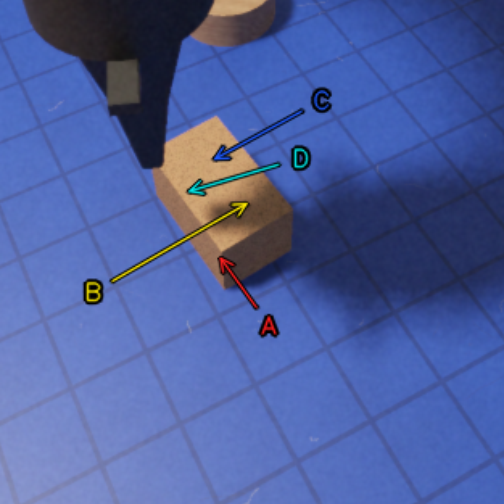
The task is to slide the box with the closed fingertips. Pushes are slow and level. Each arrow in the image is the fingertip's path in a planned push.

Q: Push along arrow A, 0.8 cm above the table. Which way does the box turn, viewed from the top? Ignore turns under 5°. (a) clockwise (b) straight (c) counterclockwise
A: a
